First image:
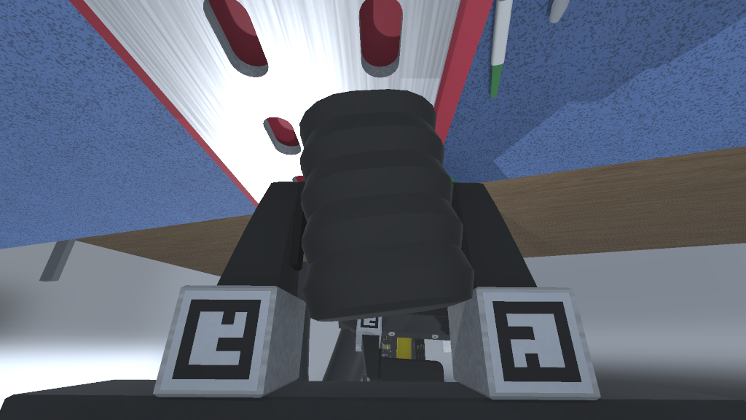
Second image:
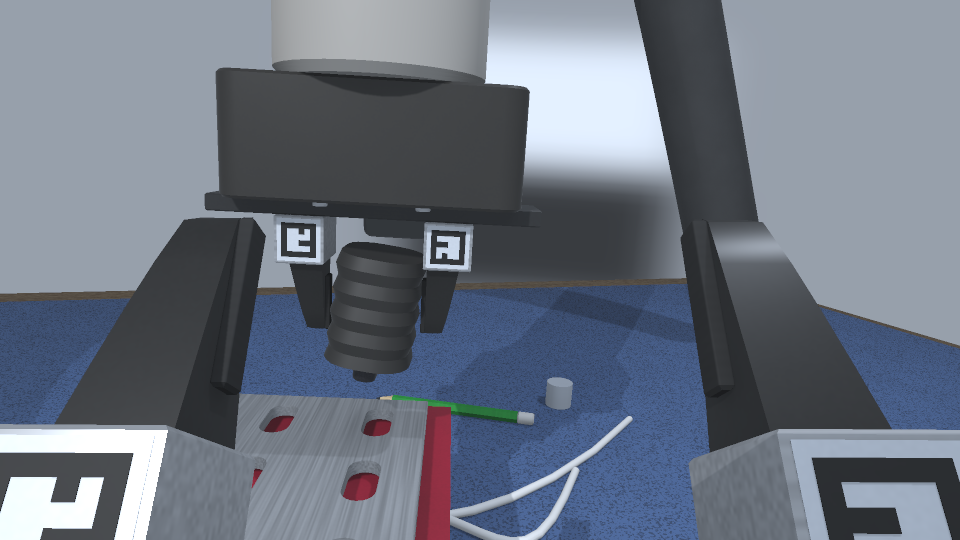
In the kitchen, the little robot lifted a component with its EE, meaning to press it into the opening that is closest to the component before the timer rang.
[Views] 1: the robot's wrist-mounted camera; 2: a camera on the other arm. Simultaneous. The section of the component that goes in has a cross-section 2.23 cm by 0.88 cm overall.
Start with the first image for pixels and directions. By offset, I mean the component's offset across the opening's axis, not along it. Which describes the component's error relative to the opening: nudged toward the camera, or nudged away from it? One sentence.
It's nudged away from the camera.

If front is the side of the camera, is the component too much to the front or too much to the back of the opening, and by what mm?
Too much to the back, 5.4 mm.

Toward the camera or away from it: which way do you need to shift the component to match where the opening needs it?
Toward

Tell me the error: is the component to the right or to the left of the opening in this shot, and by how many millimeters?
To the left, 3.8 millimeters

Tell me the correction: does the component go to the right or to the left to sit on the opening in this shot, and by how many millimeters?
To the right, 3.8 millimeters

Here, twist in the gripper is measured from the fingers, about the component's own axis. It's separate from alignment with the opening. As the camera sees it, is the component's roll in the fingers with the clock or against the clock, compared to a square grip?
with the clock

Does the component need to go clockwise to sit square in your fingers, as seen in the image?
No

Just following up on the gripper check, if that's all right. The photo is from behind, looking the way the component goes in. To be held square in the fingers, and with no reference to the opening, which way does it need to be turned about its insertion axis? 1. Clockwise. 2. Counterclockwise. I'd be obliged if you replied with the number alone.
2

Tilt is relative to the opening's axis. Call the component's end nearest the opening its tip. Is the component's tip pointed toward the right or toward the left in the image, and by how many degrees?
Toward the left, 7°

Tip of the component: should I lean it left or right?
Right.

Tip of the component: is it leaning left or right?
Left.

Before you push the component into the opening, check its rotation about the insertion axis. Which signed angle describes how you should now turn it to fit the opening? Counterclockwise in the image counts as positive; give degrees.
+3°

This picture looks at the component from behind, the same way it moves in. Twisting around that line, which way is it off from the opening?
Clockwise.

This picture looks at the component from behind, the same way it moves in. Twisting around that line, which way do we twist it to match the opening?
Counterclockwise.
